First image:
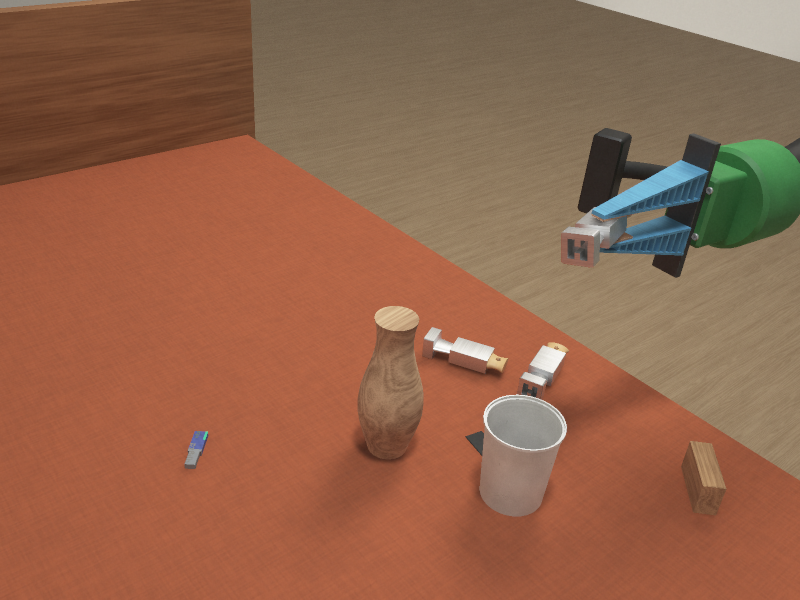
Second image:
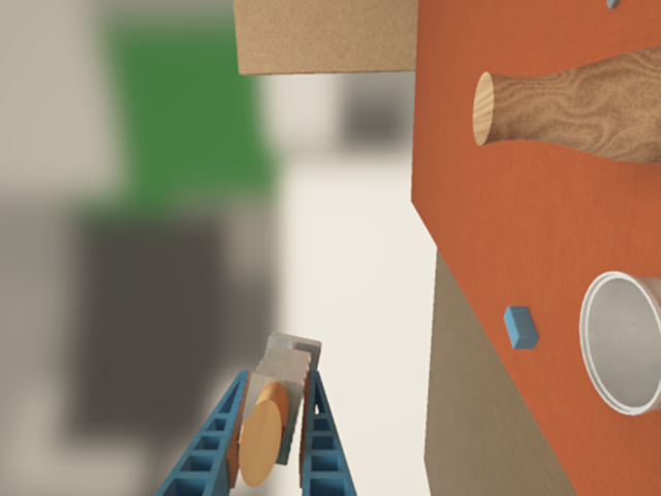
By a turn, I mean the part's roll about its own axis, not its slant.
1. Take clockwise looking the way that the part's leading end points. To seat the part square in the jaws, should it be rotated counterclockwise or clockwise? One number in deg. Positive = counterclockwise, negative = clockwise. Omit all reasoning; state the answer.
11

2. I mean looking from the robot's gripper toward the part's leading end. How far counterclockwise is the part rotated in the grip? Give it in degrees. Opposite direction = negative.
-11
